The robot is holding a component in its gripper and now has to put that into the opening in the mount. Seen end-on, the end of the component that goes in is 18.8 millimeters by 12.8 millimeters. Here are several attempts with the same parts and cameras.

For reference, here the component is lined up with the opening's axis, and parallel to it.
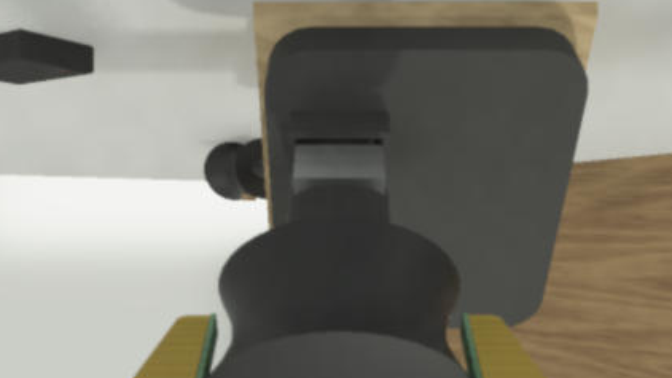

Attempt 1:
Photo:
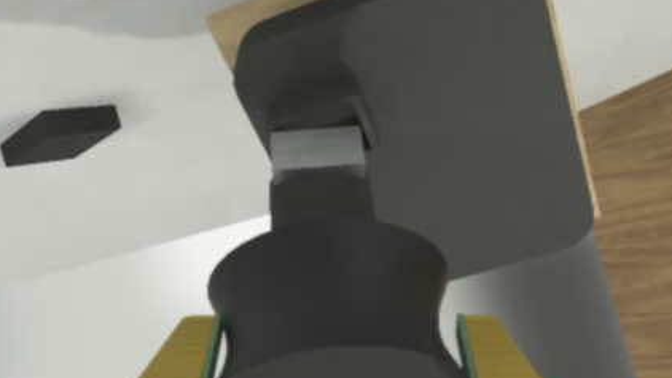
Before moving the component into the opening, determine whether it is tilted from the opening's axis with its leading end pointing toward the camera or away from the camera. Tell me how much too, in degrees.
5° toward
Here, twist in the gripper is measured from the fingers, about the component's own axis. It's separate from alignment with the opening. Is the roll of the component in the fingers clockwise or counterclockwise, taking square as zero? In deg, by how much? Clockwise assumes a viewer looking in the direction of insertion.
2° counterclockwise
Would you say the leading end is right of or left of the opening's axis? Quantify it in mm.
1.2 mm left
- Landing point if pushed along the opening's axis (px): x=317, y=129

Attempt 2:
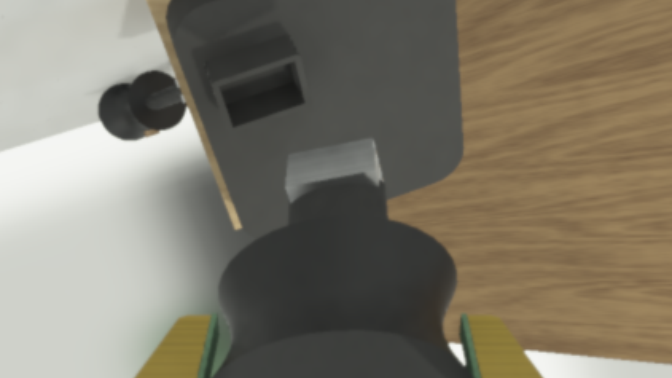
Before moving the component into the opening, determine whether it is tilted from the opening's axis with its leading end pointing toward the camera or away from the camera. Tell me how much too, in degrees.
13° away
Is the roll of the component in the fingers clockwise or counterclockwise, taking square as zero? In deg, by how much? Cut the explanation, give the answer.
13° counterclockwise
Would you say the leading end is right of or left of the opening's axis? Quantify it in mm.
8.6 mm right
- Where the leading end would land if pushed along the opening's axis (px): x=297, y=85

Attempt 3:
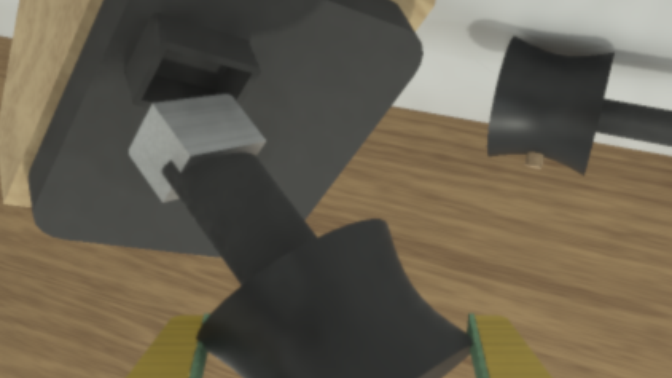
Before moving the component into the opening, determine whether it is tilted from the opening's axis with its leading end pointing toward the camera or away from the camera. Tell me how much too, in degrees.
16° toward
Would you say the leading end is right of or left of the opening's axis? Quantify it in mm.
5.6 mm left
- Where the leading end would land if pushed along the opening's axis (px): x=165, y=78

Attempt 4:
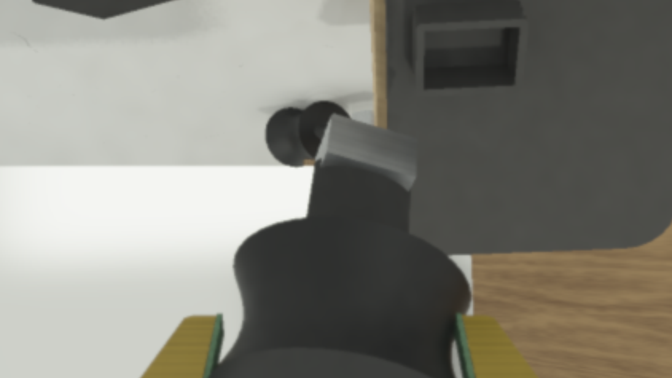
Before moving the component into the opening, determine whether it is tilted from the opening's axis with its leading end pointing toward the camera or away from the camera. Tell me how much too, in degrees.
6° toward
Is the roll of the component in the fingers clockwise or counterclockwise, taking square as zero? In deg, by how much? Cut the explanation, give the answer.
17° clockwise
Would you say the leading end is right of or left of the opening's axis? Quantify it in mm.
24.4 mm left
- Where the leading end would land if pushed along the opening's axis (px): x=365, y=134

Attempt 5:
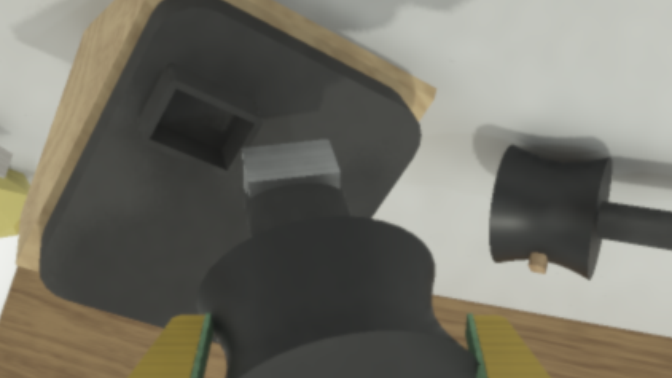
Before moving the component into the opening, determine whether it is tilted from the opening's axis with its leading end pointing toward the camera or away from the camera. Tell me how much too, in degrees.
4° toward
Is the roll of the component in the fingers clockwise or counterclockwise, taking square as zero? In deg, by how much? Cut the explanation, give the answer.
1° clockwise
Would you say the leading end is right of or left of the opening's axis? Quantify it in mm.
14.9 mm right
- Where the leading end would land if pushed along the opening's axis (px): x=277, y=146

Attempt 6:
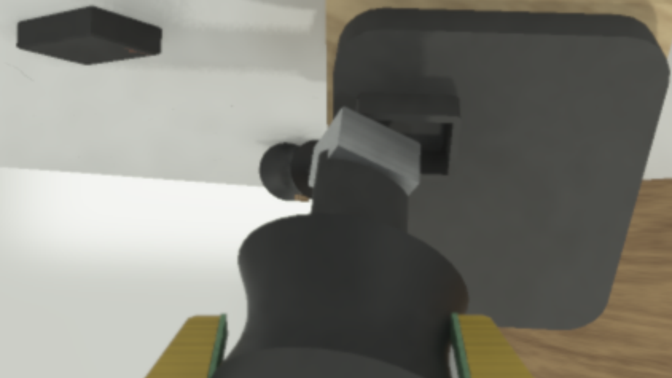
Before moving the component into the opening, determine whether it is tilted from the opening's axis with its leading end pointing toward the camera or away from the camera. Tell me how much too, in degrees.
9° toward
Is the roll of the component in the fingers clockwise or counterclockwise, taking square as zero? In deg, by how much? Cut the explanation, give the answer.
28° clockwise
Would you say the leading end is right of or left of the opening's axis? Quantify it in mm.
8.5 mm left
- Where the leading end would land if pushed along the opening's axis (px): x=367, y=139

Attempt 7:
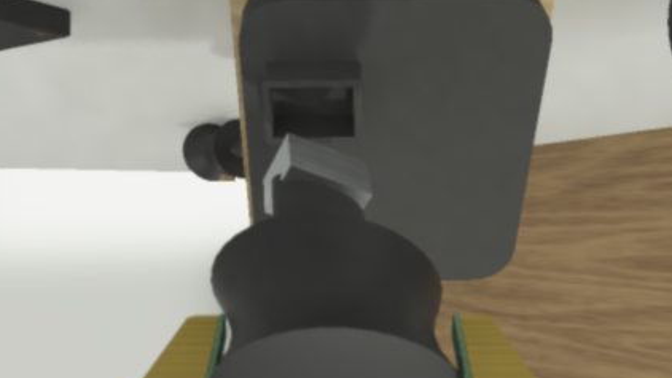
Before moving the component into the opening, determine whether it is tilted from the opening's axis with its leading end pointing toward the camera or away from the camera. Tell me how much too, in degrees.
0°
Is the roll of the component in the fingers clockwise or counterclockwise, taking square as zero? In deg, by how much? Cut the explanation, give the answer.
27° clockwise
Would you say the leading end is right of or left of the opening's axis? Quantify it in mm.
0.2 mm right
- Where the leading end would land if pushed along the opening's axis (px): x=314, y=136
